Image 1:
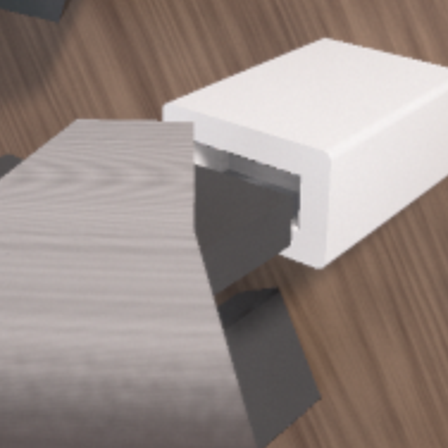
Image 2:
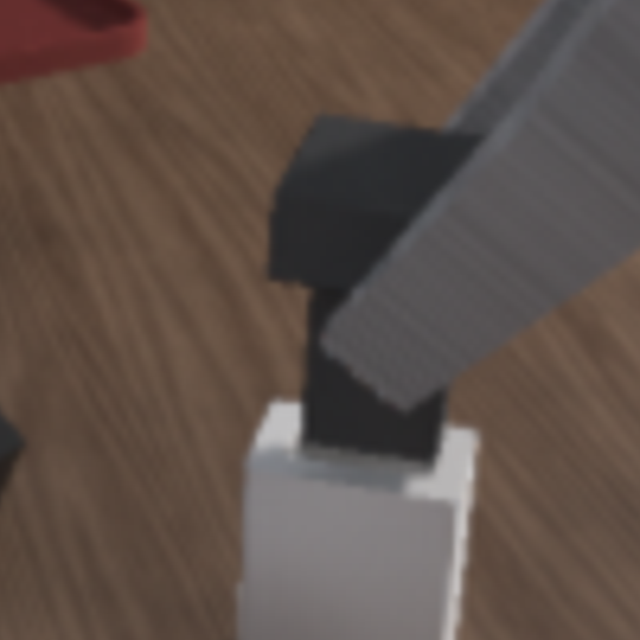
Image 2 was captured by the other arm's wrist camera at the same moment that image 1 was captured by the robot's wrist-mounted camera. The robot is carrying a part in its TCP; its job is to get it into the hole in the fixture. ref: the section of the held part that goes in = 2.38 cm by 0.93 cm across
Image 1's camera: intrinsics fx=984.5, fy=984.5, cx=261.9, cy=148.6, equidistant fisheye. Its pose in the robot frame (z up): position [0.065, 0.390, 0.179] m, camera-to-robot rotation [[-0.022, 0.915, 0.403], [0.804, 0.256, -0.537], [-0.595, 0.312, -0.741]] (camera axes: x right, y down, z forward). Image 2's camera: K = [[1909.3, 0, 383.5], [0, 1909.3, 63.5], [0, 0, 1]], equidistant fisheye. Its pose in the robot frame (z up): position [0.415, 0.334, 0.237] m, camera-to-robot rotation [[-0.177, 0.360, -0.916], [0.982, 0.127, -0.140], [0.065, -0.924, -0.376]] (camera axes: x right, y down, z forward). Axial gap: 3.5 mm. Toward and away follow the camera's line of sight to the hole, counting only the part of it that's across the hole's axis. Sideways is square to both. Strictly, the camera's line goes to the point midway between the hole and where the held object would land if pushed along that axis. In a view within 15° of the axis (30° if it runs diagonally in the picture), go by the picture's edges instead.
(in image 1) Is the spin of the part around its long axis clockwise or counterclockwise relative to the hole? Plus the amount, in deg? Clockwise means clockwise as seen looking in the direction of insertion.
0°
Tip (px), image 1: (236, 202)
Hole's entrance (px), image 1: (241, 183)
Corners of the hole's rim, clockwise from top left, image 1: (189, 141), (298, 177), (296, 228), (189, 189)
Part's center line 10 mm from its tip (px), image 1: (201, 221)
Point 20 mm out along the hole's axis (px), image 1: (167, 224)
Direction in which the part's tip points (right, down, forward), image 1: [0.59, -0.29, 0.76]
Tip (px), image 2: (372, 440)
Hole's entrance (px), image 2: (363, 449)
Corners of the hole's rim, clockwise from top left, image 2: (300, 424), (437, 445), (428, 476), (288, 454)
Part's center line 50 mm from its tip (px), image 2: (396, 175)
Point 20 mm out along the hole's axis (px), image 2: (370, 351)
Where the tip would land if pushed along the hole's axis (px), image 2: (370, 456)
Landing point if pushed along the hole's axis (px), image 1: (248, 195)
